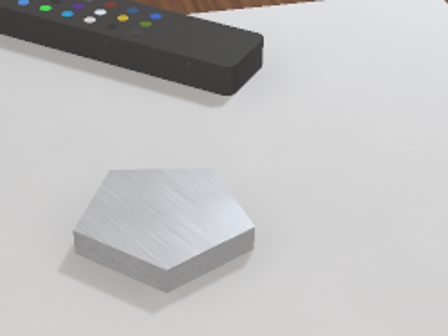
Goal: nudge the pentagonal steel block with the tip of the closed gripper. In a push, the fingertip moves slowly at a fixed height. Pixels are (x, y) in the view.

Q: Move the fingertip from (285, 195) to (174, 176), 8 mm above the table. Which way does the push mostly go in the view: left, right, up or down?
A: left

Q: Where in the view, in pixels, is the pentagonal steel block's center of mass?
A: (164, 222)

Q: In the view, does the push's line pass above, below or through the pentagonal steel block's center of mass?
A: Above it

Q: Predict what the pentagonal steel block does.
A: It slides, and turns counterclockwise by about 35° (seen from above).
